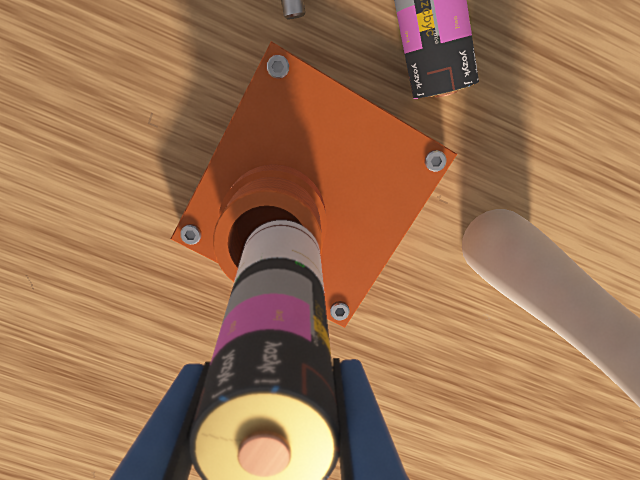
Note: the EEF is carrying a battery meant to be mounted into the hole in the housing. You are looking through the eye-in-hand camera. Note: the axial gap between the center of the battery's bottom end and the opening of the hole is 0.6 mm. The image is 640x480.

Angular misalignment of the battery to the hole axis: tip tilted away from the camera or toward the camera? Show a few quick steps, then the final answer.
Tip at (282, 256)
50 mm back along its center line: (272, 364)
If it were straight, that would be at (268, 352)
The difference has a component of 11.7 px away from the camera
At about 5.02 px/mm, that's 11.7 / 5.02 = 2.3 mm
Its rear end leans asin(2.3 / 50) = 3° that way, so its tip points toward the camera
=> Toward
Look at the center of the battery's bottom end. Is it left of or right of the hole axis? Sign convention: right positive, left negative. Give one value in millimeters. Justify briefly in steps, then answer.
Tip at (282, 256), hole at (267, 244)
Gap along the axis ≈ 0.6 mm
Pushed straight in, it lands at (282, 255)
Its miss has a component of 16.1 px right
Scale that way ≈ 3.66 px/mm
Offset = 16.1 / 3.66 = 4.4 mm
=> 4.4
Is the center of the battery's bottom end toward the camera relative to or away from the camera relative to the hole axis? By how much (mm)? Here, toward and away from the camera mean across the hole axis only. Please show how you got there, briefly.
Tip at (282, 256), hole at (267, 244)
Gap along the axis ≈ 0.6 mm
Pushed straight in, it lands at (282, 255)
Its miss has a component of 8.2 px away from the camera
Scale that way ≈ 3.45 px/mm
Offset = 8.2 / 3.45 = 2.4 mm
=> 2.4 mm away
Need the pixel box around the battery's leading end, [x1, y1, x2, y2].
[243, 220, 319, 290]
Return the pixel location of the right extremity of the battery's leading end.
(319, 262)
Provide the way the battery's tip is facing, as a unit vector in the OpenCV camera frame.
[-0.04, -0.34, 0.94]
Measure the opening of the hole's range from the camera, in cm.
13.3 cm
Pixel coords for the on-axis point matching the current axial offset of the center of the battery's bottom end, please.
(267, 245)
